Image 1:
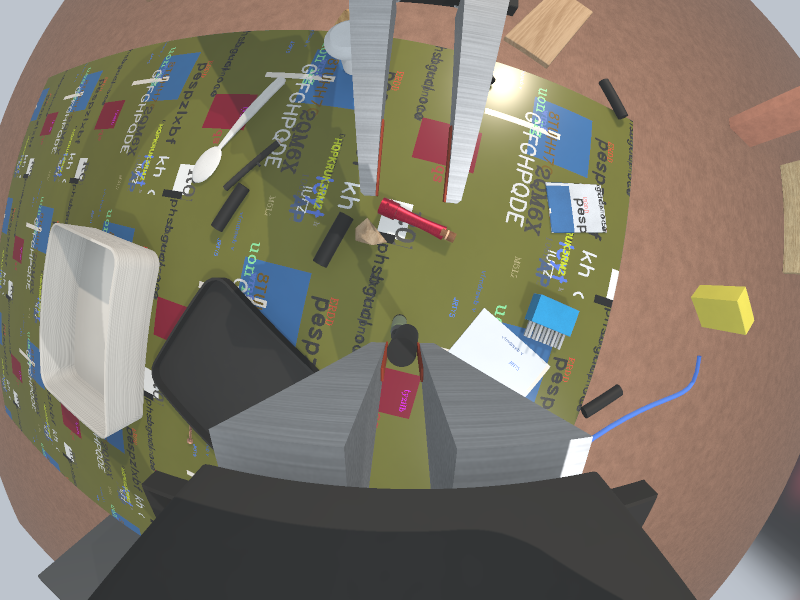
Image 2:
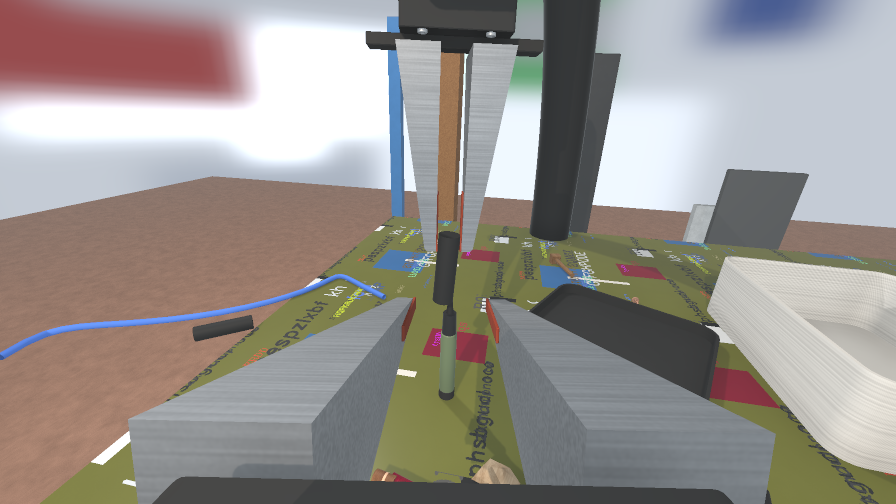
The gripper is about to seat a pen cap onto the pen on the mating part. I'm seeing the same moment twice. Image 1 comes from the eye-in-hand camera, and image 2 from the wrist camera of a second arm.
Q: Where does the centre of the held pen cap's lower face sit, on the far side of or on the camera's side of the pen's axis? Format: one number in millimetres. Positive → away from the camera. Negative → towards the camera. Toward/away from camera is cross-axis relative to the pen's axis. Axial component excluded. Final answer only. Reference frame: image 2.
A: -2.6
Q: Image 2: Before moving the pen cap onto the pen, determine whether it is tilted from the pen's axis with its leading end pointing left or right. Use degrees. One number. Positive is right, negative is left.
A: -4
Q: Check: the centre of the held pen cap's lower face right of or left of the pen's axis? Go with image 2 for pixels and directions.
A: left
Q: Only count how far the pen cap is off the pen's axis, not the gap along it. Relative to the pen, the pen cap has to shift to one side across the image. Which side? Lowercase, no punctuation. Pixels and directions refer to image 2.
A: right
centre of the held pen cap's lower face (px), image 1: [407, 335]
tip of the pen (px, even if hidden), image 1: [397, 338]
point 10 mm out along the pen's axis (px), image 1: [397, 341]
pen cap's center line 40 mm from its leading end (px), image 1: [402, 349]
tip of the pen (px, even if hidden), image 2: [450, 299]
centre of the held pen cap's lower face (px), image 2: [442, 300]
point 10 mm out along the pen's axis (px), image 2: [450, 286]
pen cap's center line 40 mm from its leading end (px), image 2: [448, 243]
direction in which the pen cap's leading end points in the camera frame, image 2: [-0.10, 0.92, 0.37]
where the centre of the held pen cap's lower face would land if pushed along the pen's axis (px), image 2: [442, 301]
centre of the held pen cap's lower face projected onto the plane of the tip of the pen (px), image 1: [407, 335]
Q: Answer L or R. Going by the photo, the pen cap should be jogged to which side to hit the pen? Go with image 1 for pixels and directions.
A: L
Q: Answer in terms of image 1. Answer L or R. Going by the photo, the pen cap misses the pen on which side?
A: R
